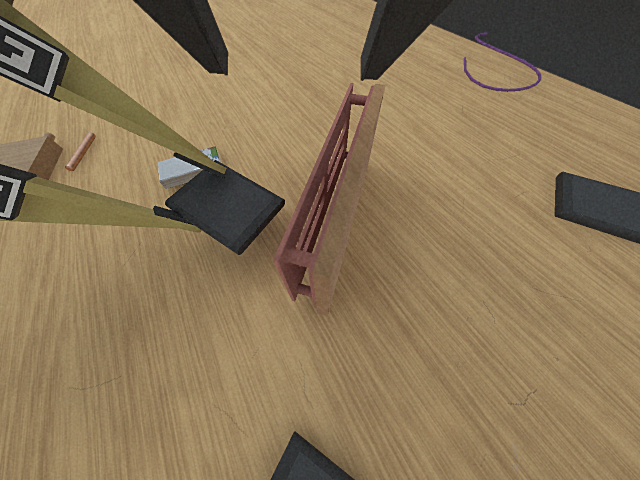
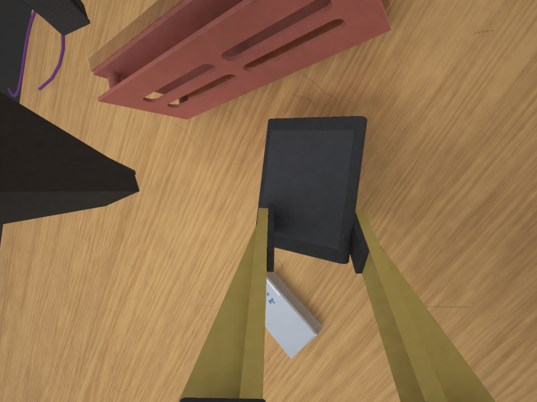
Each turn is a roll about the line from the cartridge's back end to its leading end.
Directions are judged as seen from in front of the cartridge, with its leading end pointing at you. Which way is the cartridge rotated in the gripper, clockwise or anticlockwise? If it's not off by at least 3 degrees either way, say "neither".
Clockwise
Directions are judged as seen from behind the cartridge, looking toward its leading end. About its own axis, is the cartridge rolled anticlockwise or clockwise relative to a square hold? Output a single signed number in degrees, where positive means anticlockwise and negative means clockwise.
30.9
